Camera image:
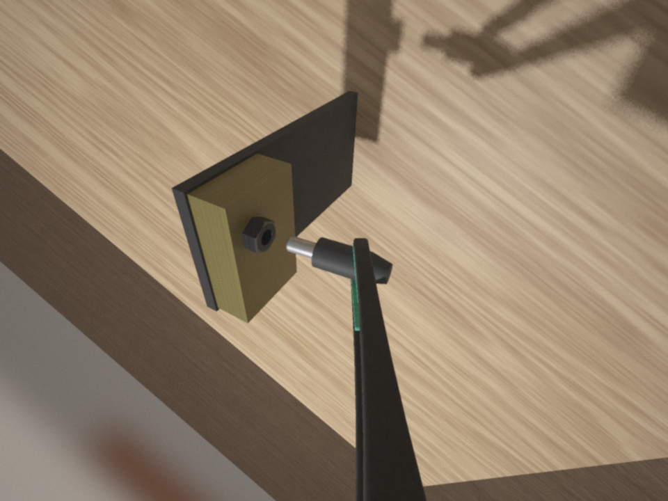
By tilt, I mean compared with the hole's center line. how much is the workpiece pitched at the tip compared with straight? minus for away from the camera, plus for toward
+5°
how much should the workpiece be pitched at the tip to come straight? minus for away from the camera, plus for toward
-5°
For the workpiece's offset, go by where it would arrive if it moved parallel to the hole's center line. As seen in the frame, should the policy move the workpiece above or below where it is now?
Below
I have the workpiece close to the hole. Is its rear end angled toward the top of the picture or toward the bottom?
Top
